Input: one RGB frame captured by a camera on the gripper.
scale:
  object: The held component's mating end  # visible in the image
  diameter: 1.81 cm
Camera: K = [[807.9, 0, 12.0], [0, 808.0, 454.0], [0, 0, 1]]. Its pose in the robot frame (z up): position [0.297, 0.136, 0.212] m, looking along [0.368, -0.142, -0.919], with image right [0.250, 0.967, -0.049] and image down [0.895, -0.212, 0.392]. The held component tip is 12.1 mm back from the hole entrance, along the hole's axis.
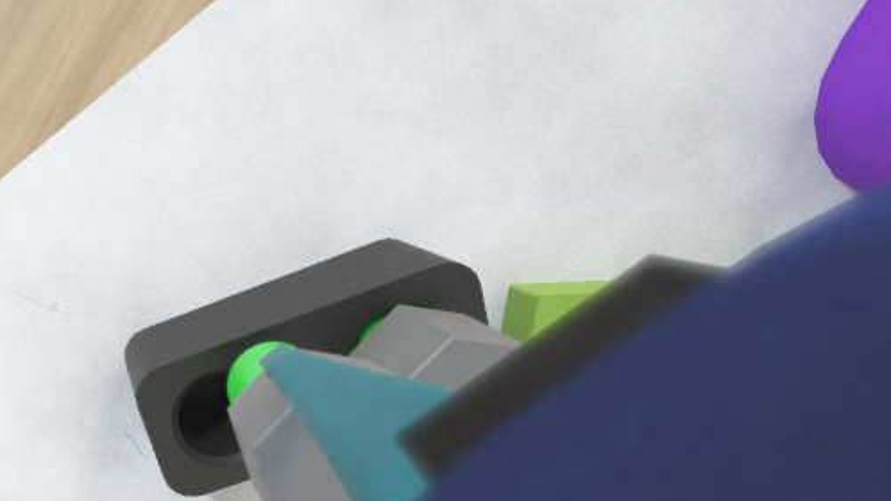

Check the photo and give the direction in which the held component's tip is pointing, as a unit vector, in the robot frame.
[0.14, 0.04, -0.99]
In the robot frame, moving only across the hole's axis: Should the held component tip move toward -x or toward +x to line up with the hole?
+x
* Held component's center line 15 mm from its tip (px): (285, 399)
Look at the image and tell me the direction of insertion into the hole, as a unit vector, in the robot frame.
[0.00, 0.00, -1.00]
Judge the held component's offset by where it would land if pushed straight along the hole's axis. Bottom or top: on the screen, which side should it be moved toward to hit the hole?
bottom
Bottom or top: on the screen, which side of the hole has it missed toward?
top
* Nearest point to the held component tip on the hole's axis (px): (234, 438)
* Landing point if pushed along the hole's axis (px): (258, 367)
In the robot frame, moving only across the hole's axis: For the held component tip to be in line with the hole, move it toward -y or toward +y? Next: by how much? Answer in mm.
-y, 9.3 mm
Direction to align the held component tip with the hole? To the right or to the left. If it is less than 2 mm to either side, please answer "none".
Left
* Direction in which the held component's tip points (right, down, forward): [0.12, -0.27, 0.96]
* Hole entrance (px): (223, 418)
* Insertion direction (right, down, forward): [0.05, -0.39, 0.92]
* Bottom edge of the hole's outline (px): (219, 459)
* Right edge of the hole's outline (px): (268, 419)
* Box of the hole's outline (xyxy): [178, 376, 268, 459]
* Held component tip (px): (271, 384)
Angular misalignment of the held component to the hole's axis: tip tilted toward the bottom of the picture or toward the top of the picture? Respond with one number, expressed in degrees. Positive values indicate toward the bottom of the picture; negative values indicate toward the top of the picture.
+7
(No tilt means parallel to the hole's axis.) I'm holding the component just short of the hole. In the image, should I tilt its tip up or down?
Up
